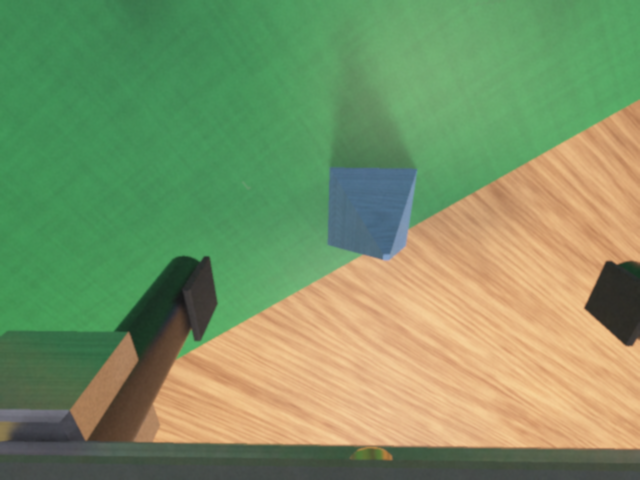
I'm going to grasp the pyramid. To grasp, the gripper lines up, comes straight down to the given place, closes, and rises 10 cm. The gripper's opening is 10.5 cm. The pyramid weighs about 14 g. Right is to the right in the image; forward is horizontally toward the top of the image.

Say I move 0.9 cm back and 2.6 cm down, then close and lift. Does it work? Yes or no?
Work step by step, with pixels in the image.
Open fingertips: (239, 260) and (531, 263)
Their height above the table: 2.1 cm
Way in: clear.
The fingers overlap it by 1.0 cm from their tips.
Width at the pads: 1.5 cm
Once gripped, the pads press on it about 20° from head-on.
Weight: about 14 g
Center of mass: (373, 219), 0.6 cm horizontally from the middle of where it's gripped
The pads can hold that.
Answer: Yes

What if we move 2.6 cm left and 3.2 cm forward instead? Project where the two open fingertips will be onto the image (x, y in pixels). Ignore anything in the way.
(84, 164) and (534, 168)

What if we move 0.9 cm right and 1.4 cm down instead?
(254, 255) and (587, 258)

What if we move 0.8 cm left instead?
(187, 280) and (565, 284)
